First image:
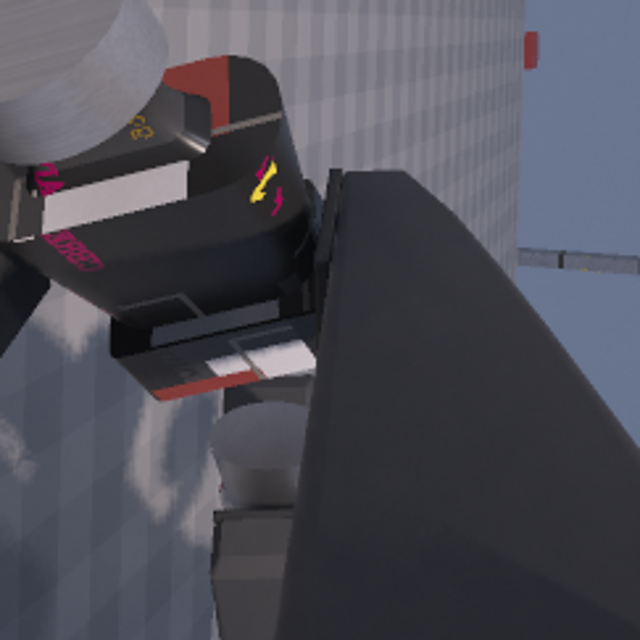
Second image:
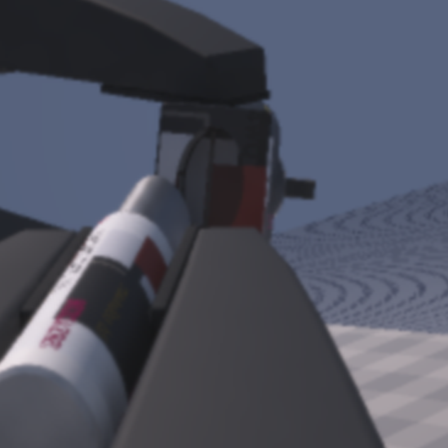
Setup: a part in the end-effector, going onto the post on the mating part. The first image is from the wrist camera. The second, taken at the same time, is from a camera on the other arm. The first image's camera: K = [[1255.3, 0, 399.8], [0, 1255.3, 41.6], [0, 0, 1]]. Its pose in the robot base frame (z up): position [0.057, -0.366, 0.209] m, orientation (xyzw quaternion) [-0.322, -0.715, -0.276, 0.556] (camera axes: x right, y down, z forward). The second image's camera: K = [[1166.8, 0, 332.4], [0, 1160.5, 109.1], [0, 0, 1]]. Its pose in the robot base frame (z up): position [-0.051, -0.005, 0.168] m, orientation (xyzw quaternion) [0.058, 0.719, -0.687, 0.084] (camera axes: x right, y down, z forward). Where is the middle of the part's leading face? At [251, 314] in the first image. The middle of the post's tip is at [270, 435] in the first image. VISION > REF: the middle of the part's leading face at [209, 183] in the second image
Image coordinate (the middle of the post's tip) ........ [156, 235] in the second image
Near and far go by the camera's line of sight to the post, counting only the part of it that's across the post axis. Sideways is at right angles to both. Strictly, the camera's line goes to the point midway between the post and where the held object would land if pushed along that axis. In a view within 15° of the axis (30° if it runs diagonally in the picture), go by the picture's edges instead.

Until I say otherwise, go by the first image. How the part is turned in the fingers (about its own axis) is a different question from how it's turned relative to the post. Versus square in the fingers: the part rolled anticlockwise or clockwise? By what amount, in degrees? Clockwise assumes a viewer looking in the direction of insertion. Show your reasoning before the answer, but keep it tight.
Across its leading end, its midline runs from [155, 337] to [350, 291]
Square in the fingers, that would run from [156, 328] to [350, 300]
So it's rolled about 5° anticlockwise
Final answer: 5° anticlockwise
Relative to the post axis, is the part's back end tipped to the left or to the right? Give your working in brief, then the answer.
Leading end at [251, 314]
50 mm back along its center line: [91, 110]
If it were straight, that would be at [205, 101]
The difference has a component of 114.5 px to the left
At about 9.41 px/mm, that's 114.5 / 9.41 = 12.2 mm
Its back end leans asin(12.2 / 50) = 14° that way, so its leading end points to the right
Final answer: left
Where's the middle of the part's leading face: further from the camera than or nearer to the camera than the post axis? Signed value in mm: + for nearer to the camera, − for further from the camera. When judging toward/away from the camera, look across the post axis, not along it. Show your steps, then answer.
The first image: leading end at [251, 314], post at [270, 435]
The second image: leading end at [209, 183], post at [156, 235]
Let g be the gap along the axis, d the offset away from the first image's camera, and s the offset to the right in the first image
s ≈ 1.3 mm
In the first image it looks 16.2 mm out along the axis: 0.38 g + 0.92 d - 0.01 s = 16.2
In the second image it looks 4.2 mm across the axis (right is positive): 0.97 d - 0.23 s = 4.2
Solving: g = 31.4 mm, d = 4.6 mm
Final answer: -4.6
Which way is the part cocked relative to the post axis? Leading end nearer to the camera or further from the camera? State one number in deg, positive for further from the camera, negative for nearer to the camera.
-4
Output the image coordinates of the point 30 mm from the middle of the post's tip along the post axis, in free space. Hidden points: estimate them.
[250, 350]
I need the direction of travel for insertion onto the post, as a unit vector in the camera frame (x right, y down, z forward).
[0.01, 0.63, 0.78]
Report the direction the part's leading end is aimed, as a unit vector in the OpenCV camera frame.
[0.26, 0.61, 0.75]
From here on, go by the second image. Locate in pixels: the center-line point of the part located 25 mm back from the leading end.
[224, 183]
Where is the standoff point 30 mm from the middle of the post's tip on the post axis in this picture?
[182, 186]
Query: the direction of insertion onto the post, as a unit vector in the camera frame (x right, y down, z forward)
[0.00, 0.19, -0.98]
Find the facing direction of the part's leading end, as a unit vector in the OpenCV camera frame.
[-0.01, -0.06, -1.00]
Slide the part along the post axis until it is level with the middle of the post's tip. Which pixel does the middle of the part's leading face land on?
[188, 235]
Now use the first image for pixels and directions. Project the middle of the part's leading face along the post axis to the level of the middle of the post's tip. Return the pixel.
[271, 405]
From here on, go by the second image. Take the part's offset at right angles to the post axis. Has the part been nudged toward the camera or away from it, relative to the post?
Toward it
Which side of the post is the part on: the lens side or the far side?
the lens side
